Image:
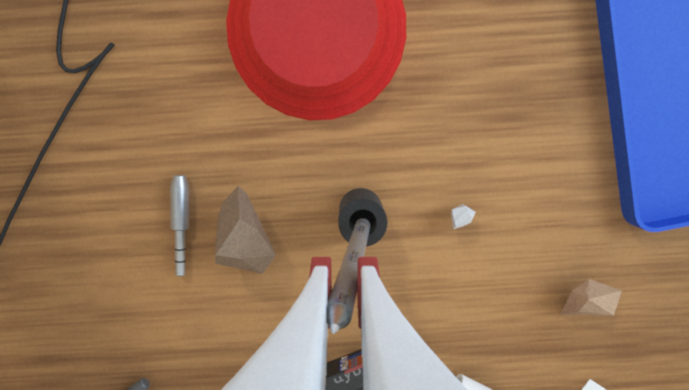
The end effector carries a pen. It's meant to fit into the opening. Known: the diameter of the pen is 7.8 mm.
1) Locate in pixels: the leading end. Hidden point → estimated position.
[362, 225]

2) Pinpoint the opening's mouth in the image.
[362, 223]

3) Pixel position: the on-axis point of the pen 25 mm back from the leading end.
[359, 235]

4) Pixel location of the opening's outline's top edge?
[362, 209]

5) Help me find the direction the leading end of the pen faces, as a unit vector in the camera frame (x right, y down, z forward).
[0.09, -0.14, 0.99]

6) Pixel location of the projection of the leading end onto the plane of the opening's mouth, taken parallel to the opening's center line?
[362, 221]

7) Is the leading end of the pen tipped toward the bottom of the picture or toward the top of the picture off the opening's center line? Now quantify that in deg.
1° down

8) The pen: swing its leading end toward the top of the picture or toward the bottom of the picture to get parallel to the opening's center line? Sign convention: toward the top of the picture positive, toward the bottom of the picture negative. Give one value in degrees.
+1

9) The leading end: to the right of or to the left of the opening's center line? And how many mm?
0 mm

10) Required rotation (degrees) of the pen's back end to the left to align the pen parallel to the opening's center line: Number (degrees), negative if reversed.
-5

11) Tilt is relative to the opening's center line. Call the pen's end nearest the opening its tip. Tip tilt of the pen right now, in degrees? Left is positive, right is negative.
-5°
